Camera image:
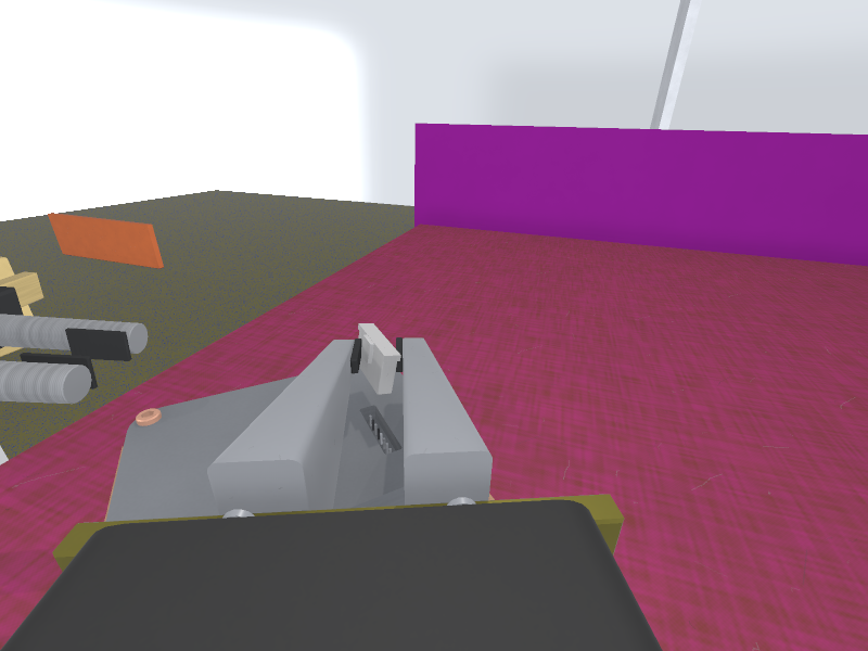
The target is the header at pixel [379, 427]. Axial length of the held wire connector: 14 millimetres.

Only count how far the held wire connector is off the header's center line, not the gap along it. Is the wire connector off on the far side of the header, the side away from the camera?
Yes

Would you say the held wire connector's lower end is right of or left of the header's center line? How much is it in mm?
Left, 2 mm

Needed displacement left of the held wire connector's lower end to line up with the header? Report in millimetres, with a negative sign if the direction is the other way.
-2

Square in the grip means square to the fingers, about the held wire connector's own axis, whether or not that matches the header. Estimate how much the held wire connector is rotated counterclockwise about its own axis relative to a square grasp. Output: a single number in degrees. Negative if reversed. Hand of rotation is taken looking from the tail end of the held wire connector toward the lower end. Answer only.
24

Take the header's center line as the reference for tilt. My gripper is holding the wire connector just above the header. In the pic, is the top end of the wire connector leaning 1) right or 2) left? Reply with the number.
1

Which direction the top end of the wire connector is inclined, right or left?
It is inclined to the right.

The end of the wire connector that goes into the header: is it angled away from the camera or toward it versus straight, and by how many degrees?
Toward the camera, 4°

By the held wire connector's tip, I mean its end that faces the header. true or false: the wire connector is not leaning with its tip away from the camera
true
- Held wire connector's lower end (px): (372, 376)
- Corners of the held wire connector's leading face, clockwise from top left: (354, 360), (367, 360), (391, 393), (377, 395)
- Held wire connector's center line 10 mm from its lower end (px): (376, 349)
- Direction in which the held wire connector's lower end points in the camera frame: [-0.20, 0.92, 0.35]
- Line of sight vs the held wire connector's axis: 61 degrees
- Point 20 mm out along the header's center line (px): (377, 375)
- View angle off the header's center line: 50 degrees
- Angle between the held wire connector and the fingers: 93 degrees
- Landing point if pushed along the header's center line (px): (373, 402)
